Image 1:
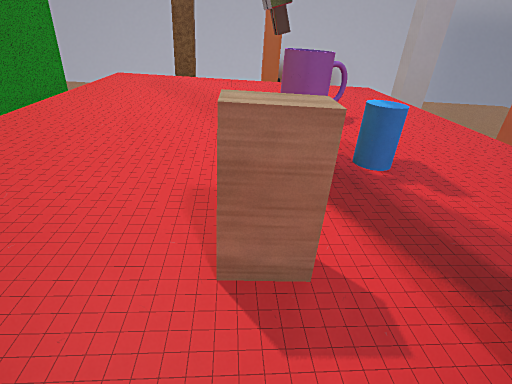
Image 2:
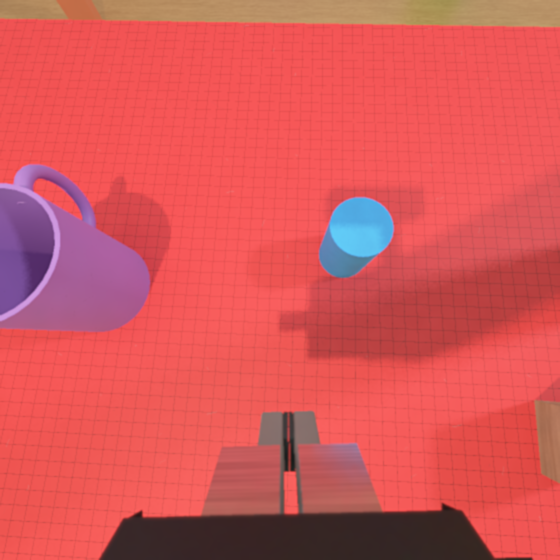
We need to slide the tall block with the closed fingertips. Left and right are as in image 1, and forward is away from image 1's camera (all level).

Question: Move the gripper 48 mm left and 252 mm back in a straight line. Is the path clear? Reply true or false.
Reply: true
